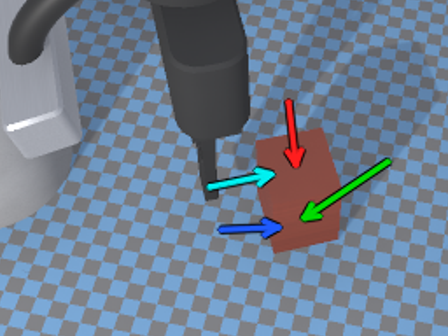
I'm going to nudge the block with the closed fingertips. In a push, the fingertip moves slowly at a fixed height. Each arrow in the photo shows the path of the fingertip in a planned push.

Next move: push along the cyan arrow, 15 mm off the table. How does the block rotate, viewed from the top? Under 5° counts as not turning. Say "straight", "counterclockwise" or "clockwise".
clockwise
